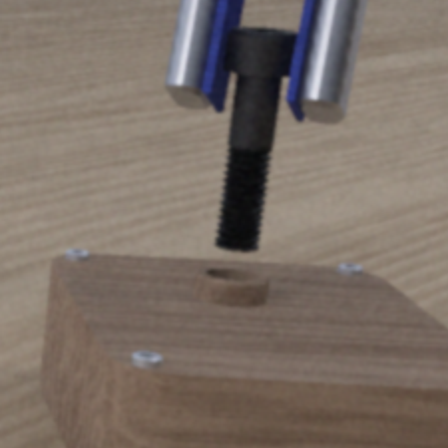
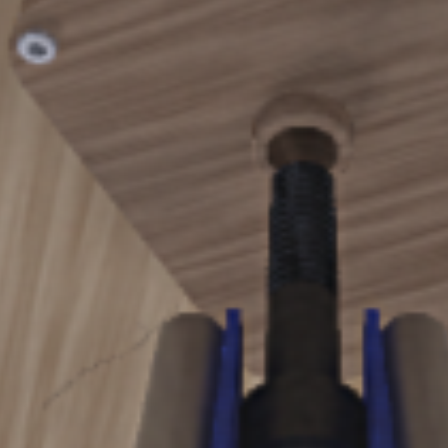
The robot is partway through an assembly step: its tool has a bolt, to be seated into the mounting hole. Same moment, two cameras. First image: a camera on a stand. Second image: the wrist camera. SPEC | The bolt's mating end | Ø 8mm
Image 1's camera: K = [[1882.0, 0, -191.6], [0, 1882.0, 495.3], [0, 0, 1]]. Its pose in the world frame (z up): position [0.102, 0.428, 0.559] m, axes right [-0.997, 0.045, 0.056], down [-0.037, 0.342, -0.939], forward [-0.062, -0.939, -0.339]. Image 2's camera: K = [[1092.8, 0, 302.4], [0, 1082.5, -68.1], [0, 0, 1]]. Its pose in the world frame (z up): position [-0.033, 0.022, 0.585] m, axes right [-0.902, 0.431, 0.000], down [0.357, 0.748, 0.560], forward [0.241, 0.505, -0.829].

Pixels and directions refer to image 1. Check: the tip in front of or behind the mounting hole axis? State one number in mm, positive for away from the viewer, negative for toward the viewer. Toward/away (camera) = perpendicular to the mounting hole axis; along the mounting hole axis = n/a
-0.1
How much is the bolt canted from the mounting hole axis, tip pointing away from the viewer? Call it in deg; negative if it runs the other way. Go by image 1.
0
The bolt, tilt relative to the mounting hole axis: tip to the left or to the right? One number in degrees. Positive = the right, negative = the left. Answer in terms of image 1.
0
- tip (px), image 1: (236, 247)
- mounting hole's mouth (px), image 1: (232, 274)
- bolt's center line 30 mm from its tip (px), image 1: (260, 72)
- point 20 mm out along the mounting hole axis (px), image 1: (248, 160)
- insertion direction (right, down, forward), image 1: [-0.06, 0.94, 0.34]
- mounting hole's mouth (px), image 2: (302, 152)
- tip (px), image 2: (302, 181)
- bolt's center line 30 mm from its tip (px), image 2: (302, 412)
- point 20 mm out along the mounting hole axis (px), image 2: (302, 285)
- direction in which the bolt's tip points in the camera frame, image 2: [0.00, -0.56, 0.83]
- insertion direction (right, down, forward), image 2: [0.00, -0.56, 0.83]
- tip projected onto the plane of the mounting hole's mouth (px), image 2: (302, 153)
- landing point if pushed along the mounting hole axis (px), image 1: (232, 274)
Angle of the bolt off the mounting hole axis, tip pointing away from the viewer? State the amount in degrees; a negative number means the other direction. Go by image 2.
0
